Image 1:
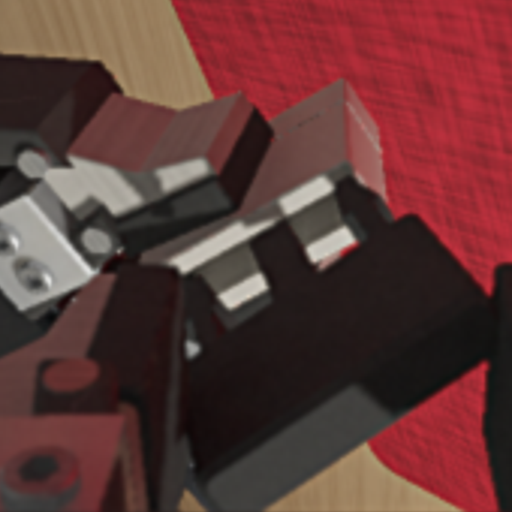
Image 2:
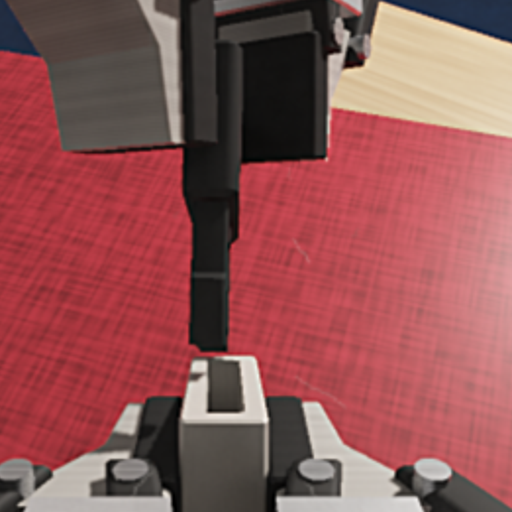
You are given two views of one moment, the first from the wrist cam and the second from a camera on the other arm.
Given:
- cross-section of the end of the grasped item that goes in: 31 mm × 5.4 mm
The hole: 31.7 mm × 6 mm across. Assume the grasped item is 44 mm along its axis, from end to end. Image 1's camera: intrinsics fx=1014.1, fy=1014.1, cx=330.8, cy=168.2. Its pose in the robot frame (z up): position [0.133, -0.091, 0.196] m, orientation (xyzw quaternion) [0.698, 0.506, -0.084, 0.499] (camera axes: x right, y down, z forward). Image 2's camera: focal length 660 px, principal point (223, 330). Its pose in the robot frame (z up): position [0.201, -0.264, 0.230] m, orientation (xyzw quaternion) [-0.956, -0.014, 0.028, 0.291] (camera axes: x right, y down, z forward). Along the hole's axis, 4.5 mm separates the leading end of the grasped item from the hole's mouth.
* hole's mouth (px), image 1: (259, 252)
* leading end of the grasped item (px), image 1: (275, 243)
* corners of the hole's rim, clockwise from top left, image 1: (158, 286), (341, 185), (363, 216), (182, 315)
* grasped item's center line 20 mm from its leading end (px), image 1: (306, 306)
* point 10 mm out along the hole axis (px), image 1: (255, 289)
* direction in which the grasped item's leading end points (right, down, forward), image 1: [-0.24, -0.32, 0.92]
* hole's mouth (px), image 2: (223, 382)
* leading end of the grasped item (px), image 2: (210, 349)
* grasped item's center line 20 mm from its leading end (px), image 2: (213, 229)
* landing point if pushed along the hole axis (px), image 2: (211, 375)
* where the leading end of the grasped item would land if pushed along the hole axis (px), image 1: (277, 227)

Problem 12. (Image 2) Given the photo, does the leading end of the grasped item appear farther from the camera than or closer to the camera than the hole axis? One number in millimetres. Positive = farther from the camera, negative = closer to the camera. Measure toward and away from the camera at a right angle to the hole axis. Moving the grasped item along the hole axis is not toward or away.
4

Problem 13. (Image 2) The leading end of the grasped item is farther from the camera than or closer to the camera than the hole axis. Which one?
farther

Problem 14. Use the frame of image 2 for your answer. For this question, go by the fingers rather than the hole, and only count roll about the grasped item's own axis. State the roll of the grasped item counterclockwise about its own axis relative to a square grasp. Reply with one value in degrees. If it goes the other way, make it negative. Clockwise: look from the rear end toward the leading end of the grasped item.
30.8

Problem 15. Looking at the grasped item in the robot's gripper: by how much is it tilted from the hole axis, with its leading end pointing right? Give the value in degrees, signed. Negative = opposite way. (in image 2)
-1.5

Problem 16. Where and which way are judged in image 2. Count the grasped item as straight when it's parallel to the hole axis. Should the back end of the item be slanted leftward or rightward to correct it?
It should be slanted leftward.

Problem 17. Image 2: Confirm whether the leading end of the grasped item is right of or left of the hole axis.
left

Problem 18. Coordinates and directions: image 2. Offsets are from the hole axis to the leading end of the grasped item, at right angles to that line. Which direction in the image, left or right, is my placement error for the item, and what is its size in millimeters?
Left, 2 mm

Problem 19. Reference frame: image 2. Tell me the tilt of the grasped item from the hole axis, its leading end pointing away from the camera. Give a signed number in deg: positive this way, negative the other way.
-14.8

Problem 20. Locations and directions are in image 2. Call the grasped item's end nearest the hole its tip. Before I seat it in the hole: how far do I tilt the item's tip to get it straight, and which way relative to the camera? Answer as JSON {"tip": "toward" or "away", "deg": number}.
{"tip": "away", "deg": 14.8}

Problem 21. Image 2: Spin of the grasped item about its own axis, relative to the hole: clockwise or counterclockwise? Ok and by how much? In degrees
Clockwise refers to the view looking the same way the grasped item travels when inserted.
1.6° clockwise

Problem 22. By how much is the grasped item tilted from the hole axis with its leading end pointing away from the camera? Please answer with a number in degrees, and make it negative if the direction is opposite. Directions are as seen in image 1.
8.2

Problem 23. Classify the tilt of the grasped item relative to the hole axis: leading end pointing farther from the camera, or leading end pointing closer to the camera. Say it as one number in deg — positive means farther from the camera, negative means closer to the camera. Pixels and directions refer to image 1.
8.2
